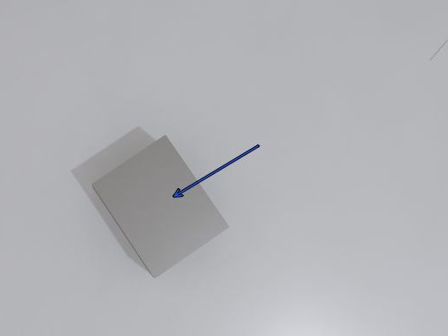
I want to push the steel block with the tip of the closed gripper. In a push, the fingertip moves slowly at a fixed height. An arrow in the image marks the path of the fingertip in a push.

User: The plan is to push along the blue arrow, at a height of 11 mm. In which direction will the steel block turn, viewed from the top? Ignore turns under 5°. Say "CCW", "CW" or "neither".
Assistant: neither
